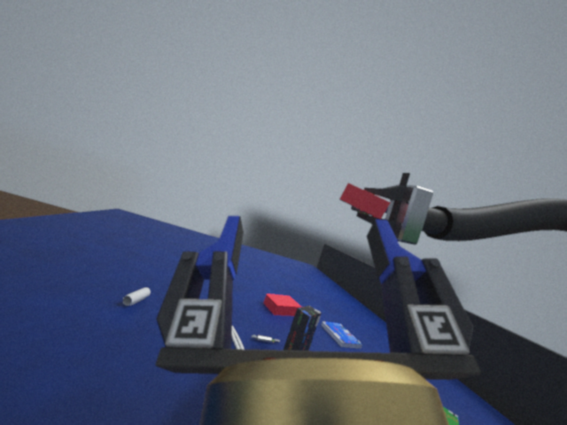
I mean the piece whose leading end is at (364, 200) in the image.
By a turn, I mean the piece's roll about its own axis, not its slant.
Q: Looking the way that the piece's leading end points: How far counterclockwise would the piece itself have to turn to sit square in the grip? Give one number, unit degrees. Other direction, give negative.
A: -12

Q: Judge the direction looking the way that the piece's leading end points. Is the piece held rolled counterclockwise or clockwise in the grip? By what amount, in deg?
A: 12 degrees counterclockwise

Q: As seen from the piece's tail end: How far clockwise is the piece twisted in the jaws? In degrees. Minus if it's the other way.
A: -12

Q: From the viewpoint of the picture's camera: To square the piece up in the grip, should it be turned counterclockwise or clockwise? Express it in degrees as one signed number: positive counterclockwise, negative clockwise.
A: +12
